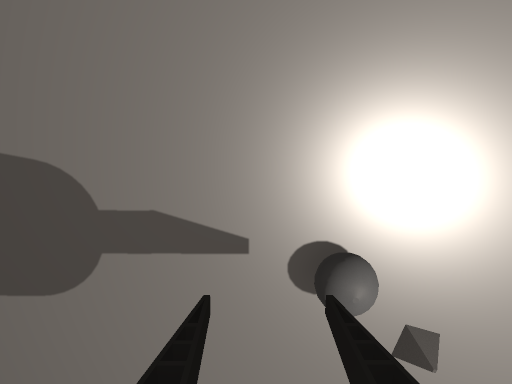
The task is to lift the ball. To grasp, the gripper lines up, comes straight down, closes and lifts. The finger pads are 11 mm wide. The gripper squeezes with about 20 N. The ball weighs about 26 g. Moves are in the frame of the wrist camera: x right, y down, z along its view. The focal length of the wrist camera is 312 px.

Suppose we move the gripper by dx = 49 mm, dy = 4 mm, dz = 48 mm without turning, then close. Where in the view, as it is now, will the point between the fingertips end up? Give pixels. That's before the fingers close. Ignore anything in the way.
(335, 284)

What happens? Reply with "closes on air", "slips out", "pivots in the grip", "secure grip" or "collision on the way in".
secure grip

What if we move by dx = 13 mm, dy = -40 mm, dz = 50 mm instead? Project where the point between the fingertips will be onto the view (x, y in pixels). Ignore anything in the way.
(283, 222)

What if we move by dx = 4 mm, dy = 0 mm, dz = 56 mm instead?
(271, 276)
